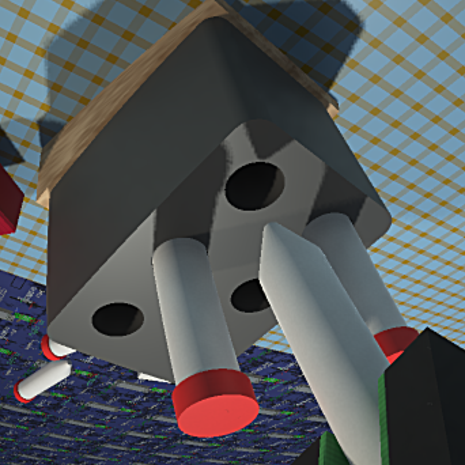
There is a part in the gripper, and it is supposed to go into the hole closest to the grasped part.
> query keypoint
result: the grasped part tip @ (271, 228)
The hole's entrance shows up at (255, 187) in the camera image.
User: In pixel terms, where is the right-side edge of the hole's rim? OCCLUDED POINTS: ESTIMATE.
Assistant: (284, 176)
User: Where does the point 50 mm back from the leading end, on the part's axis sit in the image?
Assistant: (346, 370)
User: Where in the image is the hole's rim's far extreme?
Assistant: (263, 208)
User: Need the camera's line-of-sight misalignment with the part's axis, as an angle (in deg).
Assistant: 46 degrees
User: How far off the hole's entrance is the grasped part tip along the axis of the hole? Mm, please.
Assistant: 18.7 mm
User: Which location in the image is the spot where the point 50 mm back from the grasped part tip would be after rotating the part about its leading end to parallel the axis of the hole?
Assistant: (331, 377)
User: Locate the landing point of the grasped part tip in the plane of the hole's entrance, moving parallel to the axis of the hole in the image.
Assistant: (255, 186)
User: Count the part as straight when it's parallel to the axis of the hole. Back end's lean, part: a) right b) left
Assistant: a
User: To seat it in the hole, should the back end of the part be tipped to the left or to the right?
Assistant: left
